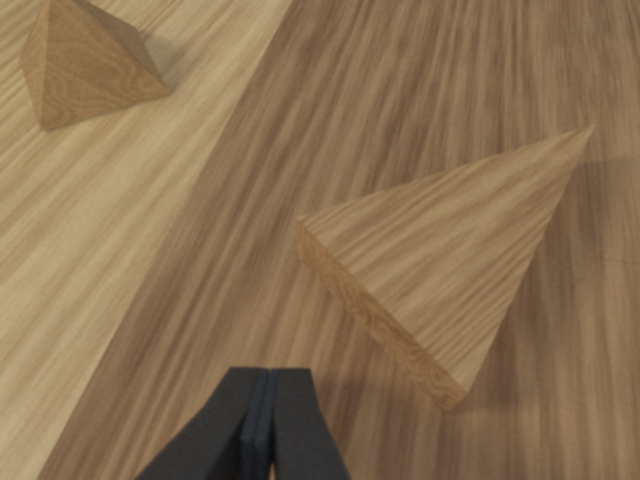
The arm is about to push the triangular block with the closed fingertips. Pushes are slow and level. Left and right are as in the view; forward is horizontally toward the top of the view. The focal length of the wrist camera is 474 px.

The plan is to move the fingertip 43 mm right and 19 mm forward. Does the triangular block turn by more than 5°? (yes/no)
yes

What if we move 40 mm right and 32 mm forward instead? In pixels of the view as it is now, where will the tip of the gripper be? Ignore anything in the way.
(412, 282)

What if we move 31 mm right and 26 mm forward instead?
(381, 302)

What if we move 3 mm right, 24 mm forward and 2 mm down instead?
(287, 308)
